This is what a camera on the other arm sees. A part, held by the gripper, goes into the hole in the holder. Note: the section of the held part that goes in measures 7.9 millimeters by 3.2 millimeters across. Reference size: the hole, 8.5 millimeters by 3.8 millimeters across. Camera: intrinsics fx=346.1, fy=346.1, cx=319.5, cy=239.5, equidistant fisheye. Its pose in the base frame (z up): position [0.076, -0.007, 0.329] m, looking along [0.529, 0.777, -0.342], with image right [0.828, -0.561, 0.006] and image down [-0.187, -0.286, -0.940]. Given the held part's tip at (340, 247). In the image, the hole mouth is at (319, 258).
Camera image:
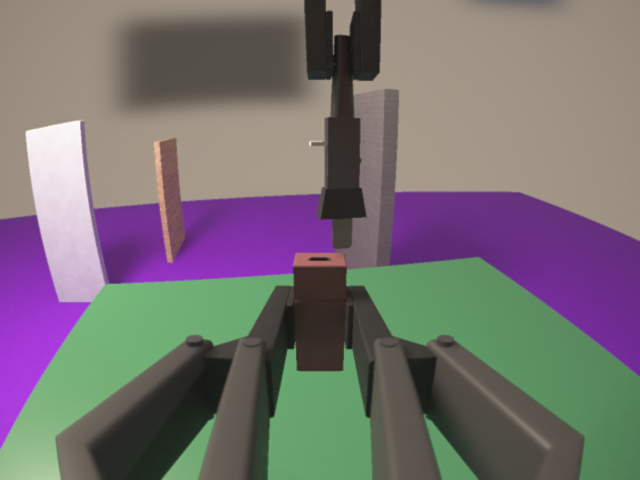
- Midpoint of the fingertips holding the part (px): (341, 75)
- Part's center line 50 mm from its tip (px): (342, 114)
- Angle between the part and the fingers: 0°
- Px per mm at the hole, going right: 2.7
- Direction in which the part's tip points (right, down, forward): [0.00, 0.96, 0.28]
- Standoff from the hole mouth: 2.3 mm
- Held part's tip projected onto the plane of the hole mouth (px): (340, 253)
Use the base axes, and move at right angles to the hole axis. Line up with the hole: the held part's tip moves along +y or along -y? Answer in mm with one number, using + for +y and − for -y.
-0.7
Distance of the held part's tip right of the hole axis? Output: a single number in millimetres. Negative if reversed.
7.8
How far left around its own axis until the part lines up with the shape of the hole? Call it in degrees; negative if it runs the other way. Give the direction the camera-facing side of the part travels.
13
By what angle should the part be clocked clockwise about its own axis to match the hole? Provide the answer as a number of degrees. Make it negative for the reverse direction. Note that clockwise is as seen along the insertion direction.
13
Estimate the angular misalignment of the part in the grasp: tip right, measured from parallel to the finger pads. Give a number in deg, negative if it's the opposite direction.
0
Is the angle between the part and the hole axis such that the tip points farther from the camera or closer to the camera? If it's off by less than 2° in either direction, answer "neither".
neither
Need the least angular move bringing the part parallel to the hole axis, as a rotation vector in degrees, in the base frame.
[0, 0, 0]
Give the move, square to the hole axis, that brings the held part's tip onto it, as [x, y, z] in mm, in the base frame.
[-10.1, -0.7, 0.4]
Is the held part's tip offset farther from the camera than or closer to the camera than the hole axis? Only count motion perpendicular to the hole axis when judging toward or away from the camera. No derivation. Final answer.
Farther
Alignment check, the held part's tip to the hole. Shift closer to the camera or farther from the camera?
Closer
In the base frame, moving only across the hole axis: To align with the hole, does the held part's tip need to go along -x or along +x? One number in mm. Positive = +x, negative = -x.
-10.1
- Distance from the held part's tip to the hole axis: 10.2 mm
